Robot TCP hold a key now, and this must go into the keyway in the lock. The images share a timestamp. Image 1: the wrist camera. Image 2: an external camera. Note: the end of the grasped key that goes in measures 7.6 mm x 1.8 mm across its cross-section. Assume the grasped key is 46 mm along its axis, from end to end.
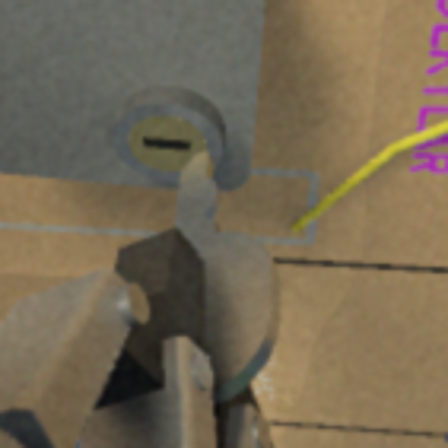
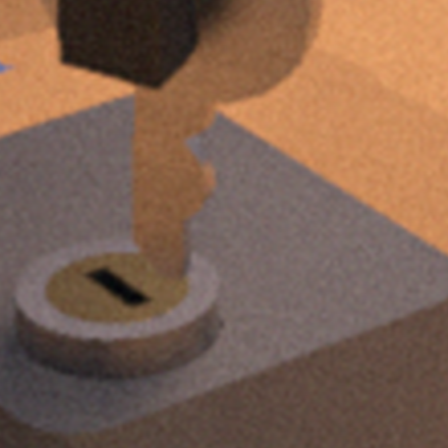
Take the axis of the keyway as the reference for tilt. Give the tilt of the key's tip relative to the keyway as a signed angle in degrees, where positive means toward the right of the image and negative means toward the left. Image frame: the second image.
-1.8°

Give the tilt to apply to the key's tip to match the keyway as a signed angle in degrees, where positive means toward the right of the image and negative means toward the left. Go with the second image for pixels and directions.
+1.8°

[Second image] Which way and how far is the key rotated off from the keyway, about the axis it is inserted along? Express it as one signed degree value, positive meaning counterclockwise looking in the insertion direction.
+30.8°

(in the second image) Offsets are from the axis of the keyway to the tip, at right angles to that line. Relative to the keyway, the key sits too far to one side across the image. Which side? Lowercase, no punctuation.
right

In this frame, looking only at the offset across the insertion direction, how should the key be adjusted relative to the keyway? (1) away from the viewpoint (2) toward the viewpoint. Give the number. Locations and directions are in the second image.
1

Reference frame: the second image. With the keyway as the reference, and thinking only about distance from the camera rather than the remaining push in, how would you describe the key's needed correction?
Further from the camera

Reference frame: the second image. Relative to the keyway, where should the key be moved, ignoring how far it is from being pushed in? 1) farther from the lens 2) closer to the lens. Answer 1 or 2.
1
